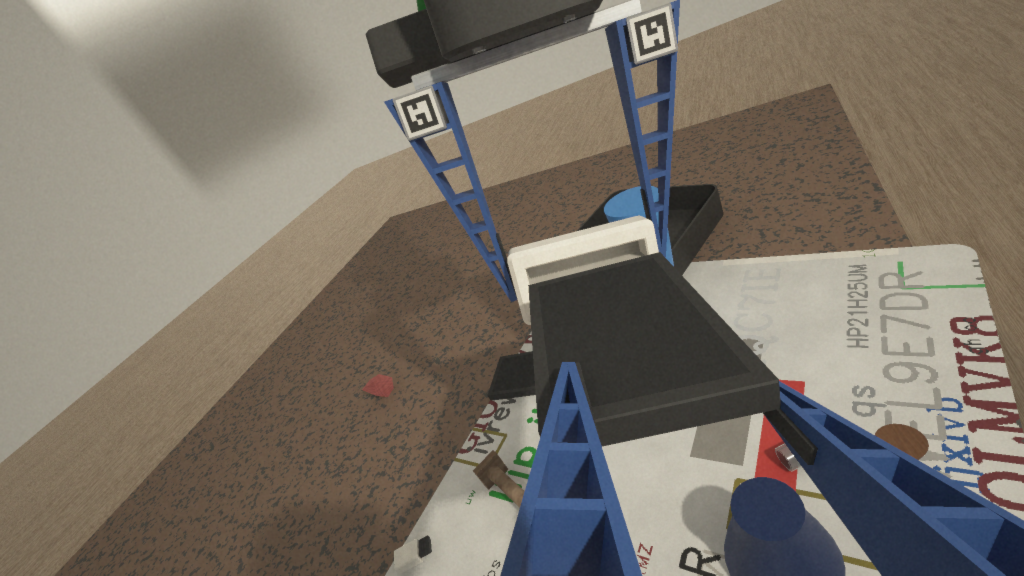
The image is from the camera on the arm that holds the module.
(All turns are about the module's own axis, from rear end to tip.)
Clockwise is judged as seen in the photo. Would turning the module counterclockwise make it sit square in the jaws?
No

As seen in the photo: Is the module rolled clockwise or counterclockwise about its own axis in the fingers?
Counterclockwise
